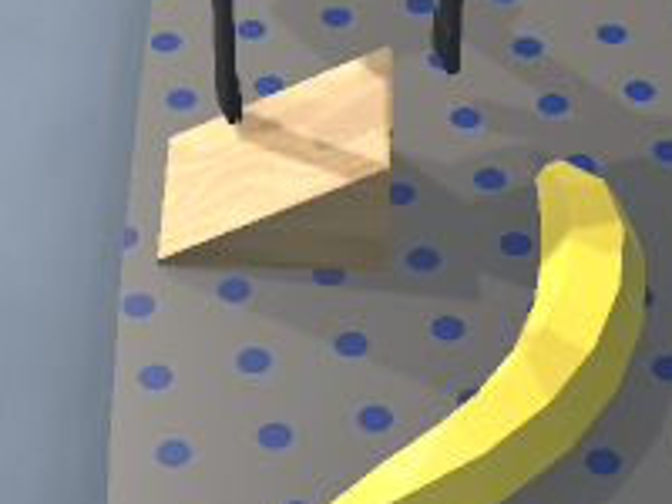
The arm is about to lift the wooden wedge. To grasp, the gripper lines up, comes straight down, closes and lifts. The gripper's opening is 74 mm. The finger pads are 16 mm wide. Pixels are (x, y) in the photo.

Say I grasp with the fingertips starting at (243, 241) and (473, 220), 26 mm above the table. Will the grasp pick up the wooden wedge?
No
